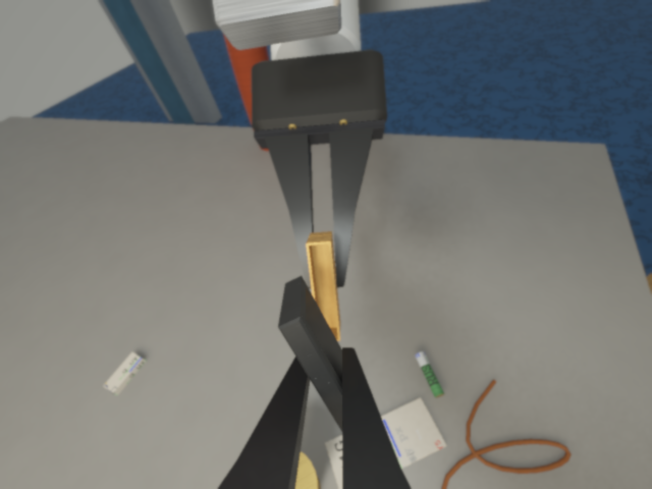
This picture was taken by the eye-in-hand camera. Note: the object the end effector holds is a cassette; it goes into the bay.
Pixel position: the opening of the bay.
(324,294)

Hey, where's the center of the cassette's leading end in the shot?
(321,328)

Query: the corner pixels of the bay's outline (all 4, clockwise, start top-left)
(308,245), (328,243), (338,339), (319,340)

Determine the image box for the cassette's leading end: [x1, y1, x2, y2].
[287, 276, 351, 373]

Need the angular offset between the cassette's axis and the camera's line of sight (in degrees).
32

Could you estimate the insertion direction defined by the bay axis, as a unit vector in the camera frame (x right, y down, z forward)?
[0.05, -0.29, 0.96]

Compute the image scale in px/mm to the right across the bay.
1.7

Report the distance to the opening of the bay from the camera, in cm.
17.2 cm

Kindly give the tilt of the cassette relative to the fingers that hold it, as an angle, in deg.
7

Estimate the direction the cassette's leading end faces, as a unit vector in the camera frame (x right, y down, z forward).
[-0.07, -0.28, 0.96]

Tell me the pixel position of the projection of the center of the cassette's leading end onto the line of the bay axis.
(320,323)

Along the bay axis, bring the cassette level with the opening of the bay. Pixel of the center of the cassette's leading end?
(324,298)

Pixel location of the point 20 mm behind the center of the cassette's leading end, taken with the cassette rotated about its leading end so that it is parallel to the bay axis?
(317,355)

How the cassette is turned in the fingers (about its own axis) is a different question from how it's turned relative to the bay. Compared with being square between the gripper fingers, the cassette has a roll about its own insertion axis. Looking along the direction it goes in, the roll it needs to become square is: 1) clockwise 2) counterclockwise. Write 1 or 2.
1

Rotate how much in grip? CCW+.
-25°

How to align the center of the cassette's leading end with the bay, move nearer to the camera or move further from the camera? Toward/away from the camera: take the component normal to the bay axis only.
Nearer

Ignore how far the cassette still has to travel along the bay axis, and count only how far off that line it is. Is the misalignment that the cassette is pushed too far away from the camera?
Yes

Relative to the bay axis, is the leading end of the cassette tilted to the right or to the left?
Left

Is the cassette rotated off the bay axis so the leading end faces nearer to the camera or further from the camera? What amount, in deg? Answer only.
2 degrees further

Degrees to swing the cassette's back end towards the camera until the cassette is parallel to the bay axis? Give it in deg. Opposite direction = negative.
-2

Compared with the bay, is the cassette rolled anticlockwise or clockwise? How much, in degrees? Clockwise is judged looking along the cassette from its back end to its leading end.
20 degrees anticlockwise

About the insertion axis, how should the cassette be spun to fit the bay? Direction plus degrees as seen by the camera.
CW 20°
